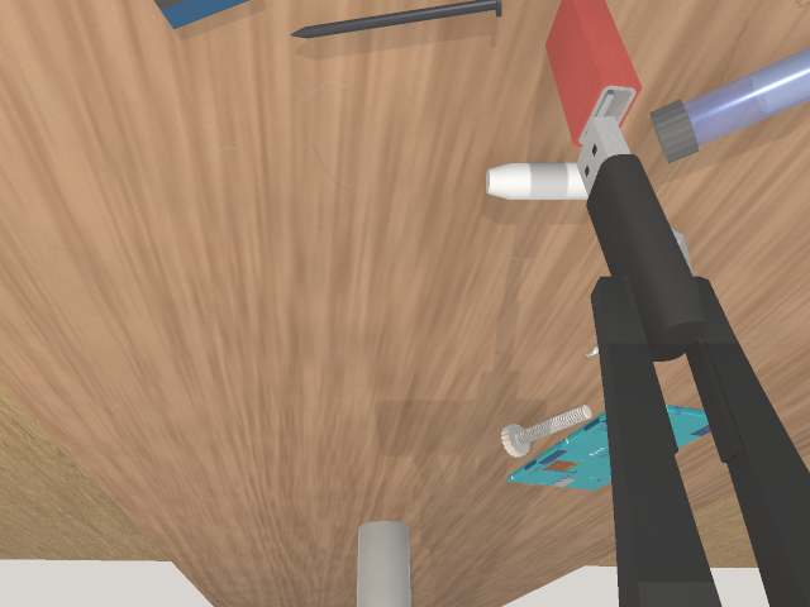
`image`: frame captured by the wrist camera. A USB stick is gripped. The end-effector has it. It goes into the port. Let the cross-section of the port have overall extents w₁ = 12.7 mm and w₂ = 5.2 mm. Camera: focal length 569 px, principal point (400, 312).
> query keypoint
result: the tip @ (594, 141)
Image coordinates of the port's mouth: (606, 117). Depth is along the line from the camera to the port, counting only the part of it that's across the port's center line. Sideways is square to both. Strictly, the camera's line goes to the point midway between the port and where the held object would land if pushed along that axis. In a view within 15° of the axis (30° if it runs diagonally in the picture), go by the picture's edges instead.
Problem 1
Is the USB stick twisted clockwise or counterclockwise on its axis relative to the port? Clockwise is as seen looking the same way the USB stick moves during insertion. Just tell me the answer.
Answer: Counterclockwise
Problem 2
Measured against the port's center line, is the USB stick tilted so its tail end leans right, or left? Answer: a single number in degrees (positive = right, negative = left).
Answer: 3
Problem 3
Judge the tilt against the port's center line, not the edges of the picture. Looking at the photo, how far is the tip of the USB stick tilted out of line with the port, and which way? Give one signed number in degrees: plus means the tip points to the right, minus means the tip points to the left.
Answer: -3°
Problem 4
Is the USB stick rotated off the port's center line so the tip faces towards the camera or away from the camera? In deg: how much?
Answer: 2° towards
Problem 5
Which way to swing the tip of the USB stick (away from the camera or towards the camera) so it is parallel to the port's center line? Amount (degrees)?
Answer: 2° away
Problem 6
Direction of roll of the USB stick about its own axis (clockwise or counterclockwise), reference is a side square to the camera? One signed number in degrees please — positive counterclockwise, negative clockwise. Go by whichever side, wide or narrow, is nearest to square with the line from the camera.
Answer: -31
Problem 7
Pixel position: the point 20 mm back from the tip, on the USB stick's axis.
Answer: (623, 213)
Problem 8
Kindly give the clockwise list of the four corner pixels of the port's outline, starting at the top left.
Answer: (607, 88), (632, 91), (604, 143), (581, 140)
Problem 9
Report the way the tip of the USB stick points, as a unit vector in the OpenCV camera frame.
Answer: [-0.07, -0.83, 0.56]
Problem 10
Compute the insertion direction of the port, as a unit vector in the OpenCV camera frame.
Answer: [-0.02, -0.82, 0.57]
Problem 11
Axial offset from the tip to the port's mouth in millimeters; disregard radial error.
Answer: 6 mm
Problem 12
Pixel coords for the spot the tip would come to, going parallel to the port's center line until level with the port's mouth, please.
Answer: (588, 122)
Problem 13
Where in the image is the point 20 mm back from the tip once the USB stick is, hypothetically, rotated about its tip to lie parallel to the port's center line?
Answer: (617, 212)
